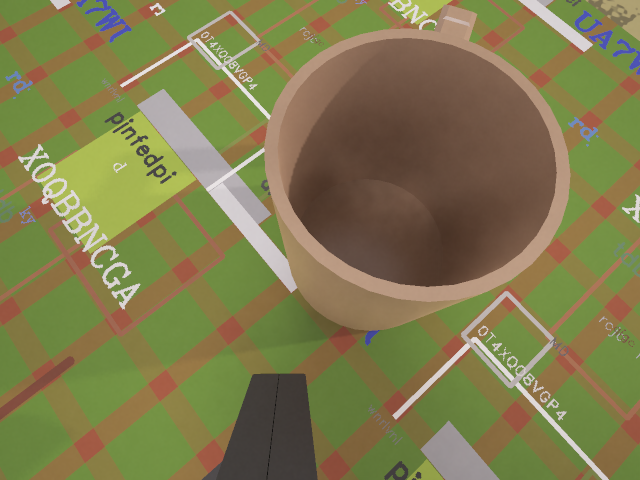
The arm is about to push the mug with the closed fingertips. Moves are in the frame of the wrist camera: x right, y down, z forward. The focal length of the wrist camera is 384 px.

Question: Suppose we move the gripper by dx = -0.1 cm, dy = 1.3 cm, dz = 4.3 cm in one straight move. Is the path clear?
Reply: Yes

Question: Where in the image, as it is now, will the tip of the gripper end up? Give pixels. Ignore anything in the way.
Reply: [289, 380]

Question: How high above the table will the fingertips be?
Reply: 1.4 cm
